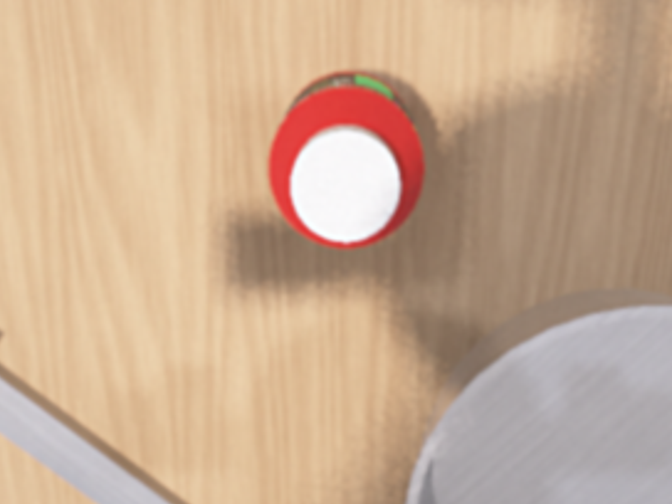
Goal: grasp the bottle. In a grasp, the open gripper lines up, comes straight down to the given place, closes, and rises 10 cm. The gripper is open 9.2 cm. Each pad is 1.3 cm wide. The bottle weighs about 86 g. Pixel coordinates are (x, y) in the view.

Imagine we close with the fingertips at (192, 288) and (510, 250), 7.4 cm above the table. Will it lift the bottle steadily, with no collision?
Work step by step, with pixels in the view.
Way in: clear.
Between the pads: nothing. They close 0.4 cm to the side of it.
Answer: No
